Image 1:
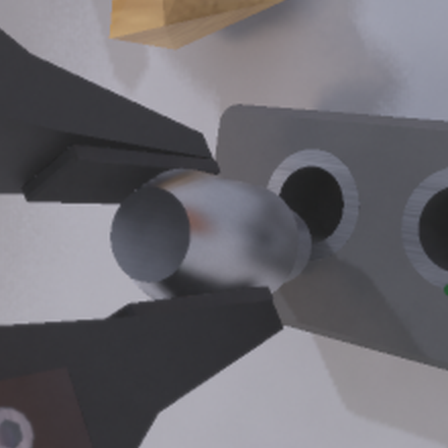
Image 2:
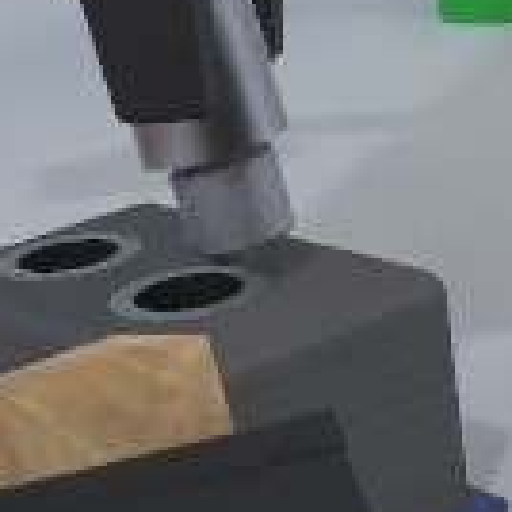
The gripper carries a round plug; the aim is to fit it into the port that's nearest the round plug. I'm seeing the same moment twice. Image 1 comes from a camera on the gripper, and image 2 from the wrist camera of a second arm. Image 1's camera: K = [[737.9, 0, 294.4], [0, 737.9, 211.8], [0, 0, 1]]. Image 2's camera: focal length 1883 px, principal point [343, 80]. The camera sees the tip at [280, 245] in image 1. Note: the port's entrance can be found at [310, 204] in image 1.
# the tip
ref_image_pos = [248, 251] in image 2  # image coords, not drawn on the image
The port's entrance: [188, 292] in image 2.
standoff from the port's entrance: 3.5 mm
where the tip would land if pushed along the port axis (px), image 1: [291, 245]
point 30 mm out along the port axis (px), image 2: [154, 56]

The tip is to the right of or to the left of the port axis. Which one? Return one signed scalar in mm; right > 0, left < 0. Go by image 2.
+8.1
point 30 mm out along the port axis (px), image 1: [201, 200]

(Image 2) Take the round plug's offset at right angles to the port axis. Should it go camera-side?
Yes.

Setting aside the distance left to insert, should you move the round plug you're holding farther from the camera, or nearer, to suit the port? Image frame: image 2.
Nearer
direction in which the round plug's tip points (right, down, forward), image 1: [0.40, 0.08, 0.91]

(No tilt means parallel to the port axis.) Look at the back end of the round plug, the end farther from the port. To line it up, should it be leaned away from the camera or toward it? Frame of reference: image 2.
Toward it

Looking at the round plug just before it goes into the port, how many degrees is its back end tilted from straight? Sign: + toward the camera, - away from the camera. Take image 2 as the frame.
-5°
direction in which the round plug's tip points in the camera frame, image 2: [0.28, 0.95, 0.14]
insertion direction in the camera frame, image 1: [0.55, 0.01, 0.84]

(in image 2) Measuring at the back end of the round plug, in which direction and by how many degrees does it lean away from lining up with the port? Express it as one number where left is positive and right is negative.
+9°
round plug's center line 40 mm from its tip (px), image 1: [152, 234]
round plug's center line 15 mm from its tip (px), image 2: [213, 137]
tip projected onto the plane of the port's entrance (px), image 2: [252, 277]

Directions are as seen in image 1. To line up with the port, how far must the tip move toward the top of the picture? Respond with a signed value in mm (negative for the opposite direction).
+7.3

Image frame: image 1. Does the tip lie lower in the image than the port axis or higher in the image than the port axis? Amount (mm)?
lower, 7.3 mm

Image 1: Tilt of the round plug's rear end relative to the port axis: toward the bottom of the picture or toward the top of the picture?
up
